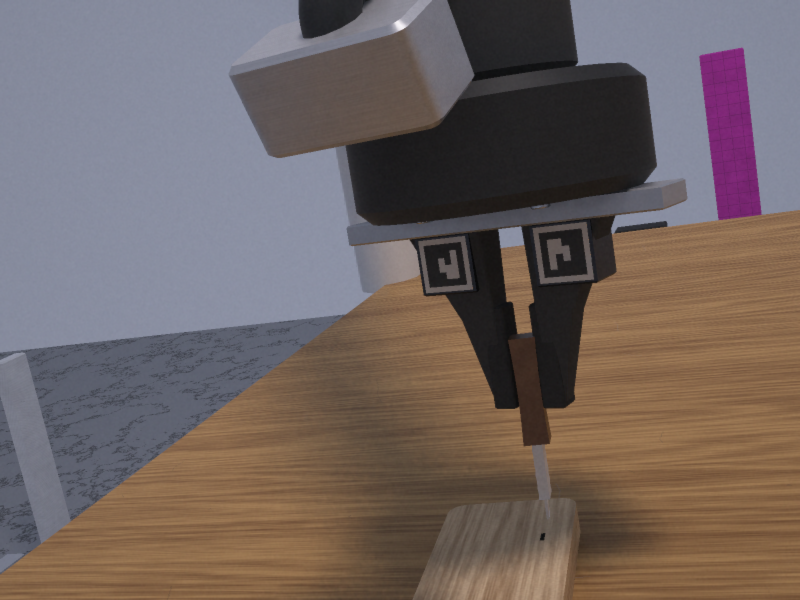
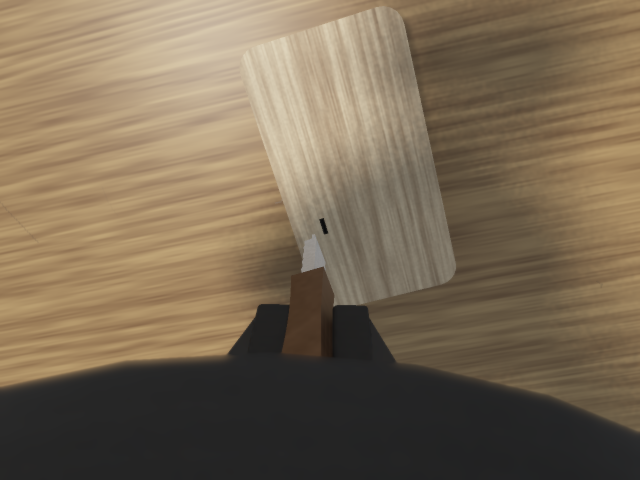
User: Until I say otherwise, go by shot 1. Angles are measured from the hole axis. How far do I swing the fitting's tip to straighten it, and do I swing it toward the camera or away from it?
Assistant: 4°, away from the camera
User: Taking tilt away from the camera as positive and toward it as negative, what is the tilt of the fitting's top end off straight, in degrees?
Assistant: +4°
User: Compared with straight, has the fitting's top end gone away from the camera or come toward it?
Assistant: Away
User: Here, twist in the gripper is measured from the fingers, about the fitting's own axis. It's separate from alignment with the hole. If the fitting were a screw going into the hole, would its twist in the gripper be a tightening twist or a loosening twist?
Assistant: It would be a loosening twist of 19 degrees.
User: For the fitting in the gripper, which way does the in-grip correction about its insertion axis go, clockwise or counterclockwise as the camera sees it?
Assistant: clockwise
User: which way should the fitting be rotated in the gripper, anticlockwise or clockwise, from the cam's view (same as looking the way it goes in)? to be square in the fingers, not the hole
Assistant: clockwise
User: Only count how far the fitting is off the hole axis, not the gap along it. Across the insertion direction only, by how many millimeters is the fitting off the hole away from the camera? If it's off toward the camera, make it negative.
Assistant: +1.0 mm
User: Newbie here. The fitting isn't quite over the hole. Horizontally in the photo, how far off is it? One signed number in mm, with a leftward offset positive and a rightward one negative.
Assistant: -2.6 mm
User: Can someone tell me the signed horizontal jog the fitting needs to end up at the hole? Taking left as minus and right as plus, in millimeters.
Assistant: -2.6 mm
